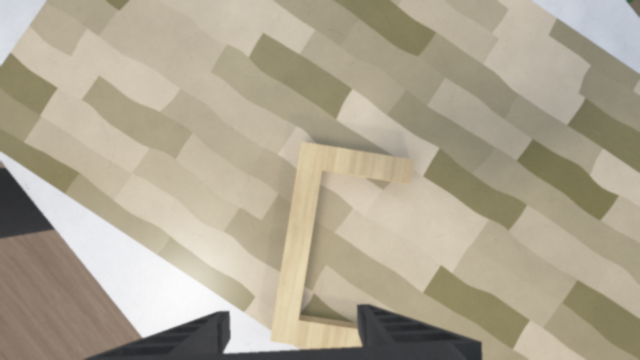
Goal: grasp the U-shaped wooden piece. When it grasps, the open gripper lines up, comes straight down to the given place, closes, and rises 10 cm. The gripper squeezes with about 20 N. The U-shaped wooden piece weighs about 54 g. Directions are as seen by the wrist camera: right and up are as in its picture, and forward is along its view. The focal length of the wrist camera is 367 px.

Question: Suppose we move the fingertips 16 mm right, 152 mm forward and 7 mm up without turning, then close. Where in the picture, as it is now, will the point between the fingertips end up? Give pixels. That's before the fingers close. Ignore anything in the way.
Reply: (325, 245)

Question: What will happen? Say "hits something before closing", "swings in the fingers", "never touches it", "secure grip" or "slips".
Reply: hits something before closing

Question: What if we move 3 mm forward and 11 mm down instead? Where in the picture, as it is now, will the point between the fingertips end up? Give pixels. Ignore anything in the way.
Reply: (294, 342)

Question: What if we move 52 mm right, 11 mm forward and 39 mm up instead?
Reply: (405, 230)
